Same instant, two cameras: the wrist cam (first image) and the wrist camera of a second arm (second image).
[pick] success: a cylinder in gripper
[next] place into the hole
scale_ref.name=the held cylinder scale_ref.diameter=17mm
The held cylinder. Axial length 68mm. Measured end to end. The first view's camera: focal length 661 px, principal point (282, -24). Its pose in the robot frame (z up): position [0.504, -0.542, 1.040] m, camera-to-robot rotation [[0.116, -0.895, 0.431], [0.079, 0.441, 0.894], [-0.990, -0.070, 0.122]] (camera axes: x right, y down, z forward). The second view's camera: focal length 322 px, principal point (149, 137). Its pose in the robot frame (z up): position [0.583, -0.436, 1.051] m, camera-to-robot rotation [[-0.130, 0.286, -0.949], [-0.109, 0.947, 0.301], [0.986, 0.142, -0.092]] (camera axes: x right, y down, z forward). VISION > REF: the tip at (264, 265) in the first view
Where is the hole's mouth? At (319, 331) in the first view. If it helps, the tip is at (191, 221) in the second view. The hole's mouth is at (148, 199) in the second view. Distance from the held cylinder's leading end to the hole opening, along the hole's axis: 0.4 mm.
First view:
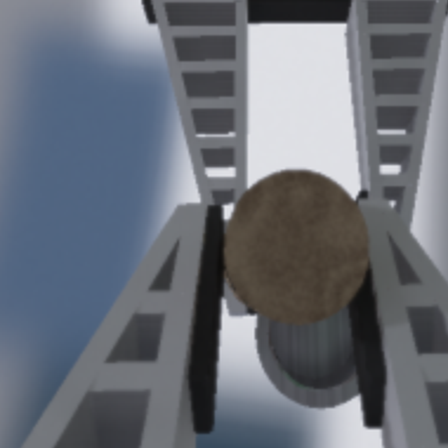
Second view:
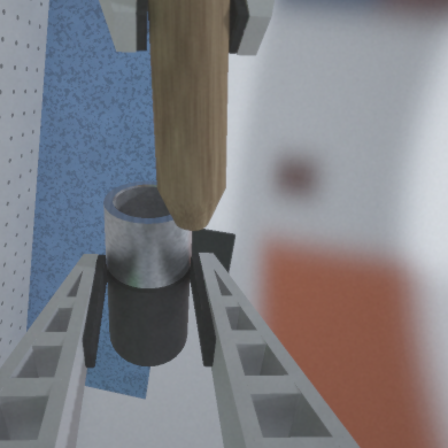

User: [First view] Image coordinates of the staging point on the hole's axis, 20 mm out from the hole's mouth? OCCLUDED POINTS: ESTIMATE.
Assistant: (329, 338)
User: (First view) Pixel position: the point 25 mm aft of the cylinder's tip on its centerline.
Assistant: (272, 259)
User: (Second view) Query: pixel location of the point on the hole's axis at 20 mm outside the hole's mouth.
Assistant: (148, 134)
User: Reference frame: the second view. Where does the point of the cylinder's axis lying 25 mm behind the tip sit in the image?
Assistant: (190, 127)
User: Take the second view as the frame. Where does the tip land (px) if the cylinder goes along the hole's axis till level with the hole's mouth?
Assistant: (191, 222)
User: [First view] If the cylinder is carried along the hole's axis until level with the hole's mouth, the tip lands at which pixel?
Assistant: (264, 265)
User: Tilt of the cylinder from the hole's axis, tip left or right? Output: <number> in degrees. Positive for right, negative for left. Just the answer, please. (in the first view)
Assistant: -3
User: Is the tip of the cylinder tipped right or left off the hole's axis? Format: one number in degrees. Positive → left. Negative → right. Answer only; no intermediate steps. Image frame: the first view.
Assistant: +3
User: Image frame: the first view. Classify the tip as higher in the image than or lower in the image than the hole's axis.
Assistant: Higher
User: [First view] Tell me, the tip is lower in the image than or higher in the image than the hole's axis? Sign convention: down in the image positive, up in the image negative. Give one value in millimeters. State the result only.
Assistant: -12
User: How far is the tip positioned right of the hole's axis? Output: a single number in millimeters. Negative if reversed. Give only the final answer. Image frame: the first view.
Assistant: -11
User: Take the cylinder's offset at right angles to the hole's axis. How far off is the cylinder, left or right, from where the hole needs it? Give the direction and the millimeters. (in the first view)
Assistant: 11 mm left
